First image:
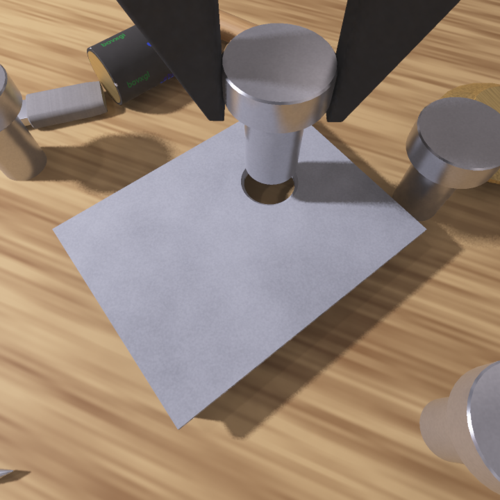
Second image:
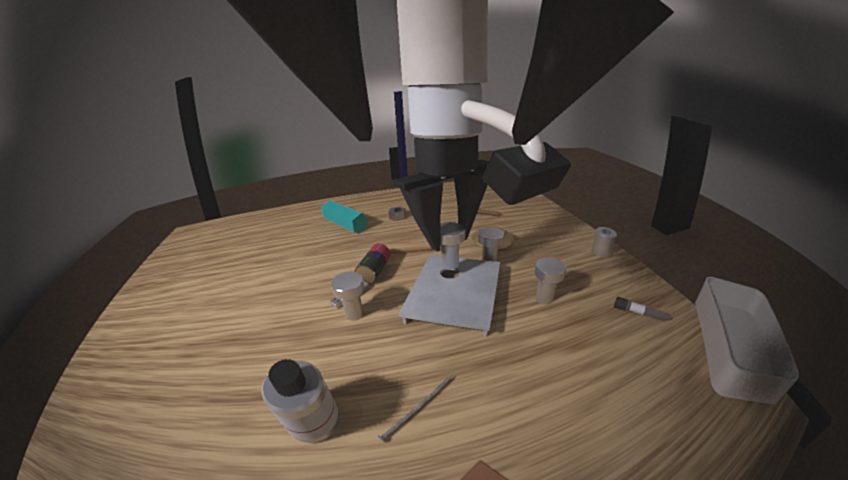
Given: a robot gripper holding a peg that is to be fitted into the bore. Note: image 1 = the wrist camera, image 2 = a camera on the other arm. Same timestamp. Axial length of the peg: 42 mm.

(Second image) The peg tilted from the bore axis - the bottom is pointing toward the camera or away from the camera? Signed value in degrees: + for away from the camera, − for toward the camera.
0.0

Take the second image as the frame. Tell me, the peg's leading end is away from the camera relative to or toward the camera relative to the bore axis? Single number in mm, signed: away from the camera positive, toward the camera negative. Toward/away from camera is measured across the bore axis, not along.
0.1
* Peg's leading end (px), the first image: (271, 163)
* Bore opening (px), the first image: (269, 181)
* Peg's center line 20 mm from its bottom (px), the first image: (274, 121)
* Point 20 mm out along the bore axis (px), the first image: (272, 145)
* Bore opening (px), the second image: (450, 272)
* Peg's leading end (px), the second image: (450, 264)
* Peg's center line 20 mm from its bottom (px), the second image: (450, 247)
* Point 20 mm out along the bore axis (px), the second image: (450, 256)
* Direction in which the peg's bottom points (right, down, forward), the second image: [0.05, 0.88, 0.48]
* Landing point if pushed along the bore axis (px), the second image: (450, 272)
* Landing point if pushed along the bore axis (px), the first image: (269, 180)
